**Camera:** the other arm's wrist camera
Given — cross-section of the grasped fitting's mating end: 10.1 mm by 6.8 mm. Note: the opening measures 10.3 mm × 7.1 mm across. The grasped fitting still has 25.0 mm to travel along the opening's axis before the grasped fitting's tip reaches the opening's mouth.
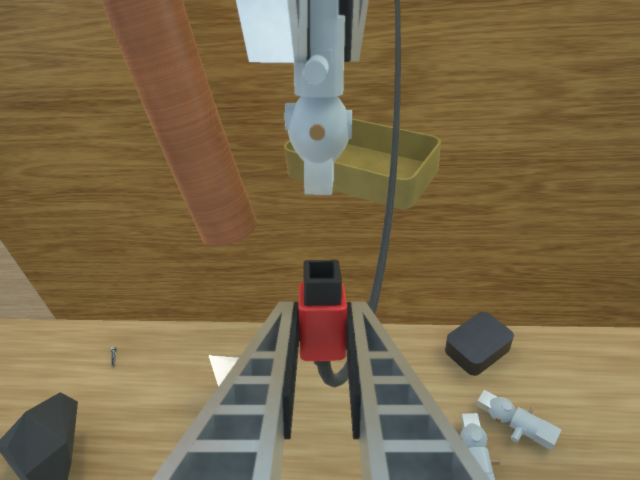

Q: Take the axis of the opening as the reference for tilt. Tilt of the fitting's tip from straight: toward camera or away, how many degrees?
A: Away, 4.0°
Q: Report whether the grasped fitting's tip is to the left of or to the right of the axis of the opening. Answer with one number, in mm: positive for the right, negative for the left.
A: -0.7
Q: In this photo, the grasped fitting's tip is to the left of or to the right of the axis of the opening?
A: Left
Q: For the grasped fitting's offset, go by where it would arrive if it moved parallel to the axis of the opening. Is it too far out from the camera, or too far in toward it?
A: Too far in toward the camera, 3.0 mm.
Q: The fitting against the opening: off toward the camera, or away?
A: toward the camera
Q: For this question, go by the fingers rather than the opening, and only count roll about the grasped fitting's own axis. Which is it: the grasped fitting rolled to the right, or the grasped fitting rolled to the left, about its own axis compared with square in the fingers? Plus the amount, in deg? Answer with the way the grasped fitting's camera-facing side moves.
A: Right, 30.3°
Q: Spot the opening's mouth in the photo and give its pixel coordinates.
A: (322, 269)
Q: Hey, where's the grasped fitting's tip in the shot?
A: (319, 187)
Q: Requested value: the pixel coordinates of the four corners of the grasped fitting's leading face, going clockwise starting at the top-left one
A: (308, 180), (332, 181), (331, 195), (305, 194)
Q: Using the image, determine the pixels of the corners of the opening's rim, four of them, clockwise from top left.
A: (309, 261), (333, 261), (335, 278), (309, 278)
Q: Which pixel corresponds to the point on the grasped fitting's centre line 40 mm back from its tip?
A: (319, 14)
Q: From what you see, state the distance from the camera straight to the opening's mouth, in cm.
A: 13.9 cm
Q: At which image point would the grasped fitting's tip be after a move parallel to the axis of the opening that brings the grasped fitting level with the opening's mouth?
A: (319, 274)
